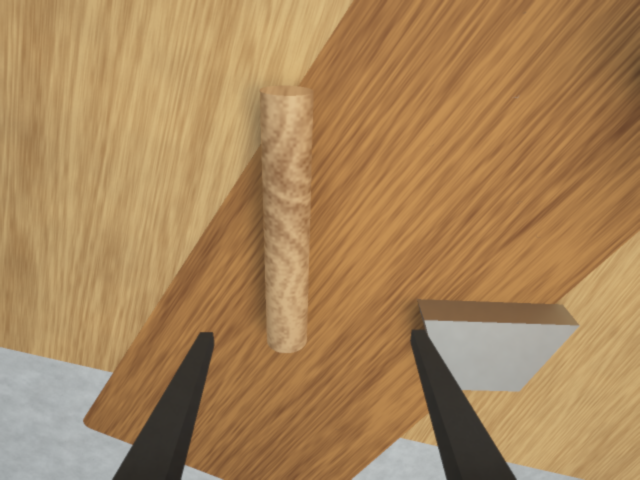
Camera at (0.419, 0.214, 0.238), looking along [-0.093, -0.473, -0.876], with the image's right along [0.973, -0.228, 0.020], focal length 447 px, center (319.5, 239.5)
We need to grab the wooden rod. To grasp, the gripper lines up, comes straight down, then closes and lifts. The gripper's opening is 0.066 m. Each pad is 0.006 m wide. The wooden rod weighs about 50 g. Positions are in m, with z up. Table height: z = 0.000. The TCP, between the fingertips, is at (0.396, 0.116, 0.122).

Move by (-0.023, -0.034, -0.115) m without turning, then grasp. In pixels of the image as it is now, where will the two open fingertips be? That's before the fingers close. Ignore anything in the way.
(233, 257) and (343, 256)

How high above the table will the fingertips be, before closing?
0.007 m

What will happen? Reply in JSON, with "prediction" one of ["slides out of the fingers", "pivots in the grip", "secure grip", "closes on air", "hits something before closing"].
{"prediction": "secure grip"}
